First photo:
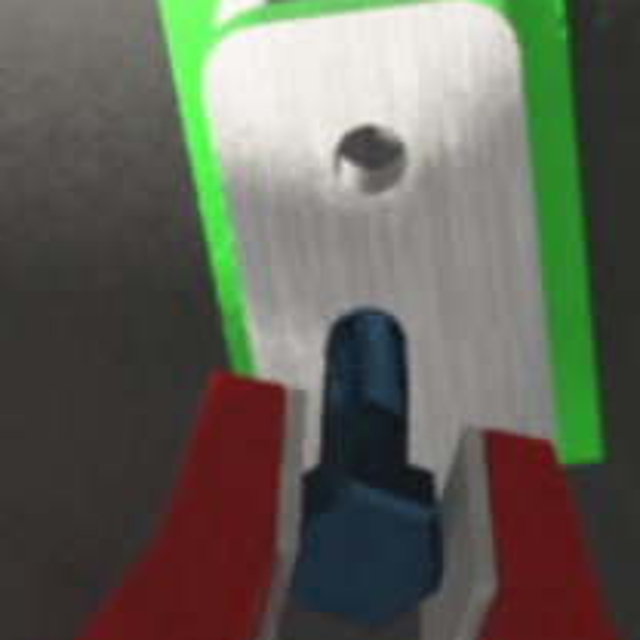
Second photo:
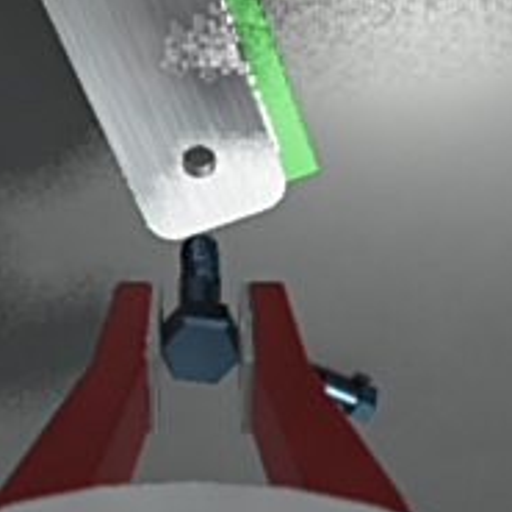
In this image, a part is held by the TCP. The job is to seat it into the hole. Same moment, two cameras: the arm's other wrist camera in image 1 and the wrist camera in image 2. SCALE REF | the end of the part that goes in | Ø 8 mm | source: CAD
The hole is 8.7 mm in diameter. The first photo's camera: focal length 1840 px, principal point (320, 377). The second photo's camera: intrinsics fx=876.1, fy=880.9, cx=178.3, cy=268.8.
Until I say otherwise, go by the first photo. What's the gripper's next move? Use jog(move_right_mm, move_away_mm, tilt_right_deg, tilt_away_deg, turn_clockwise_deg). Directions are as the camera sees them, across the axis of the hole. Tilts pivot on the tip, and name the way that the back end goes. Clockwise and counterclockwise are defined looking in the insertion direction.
jog(0.3, 0.1, 0, 0, 0)
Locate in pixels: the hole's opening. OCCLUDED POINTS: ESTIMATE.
(370, 159)
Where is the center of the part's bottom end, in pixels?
(366, 342)
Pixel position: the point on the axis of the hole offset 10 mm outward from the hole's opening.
(370, 195)
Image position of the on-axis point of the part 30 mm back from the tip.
(362, 520)
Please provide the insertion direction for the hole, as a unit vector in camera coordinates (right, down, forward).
[0.03, -0.50, 0.87]
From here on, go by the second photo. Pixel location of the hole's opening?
(199, 162)
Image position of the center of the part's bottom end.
(199, 249)
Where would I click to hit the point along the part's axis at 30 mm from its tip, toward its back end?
(200, 334)
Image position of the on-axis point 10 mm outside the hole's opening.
(198, 179)
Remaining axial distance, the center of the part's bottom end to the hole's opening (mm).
44 mm
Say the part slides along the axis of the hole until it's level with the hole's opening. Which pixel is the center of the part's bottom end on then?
(200, 162)
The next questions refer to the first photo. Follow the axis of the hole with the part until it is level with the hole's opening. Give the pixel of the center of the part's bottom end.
(367, 158)
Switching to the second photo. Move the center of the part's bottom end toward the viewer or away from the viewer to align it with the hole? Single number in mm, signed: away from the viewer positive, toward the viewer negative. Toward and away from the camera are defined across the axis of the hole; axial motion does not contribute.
0
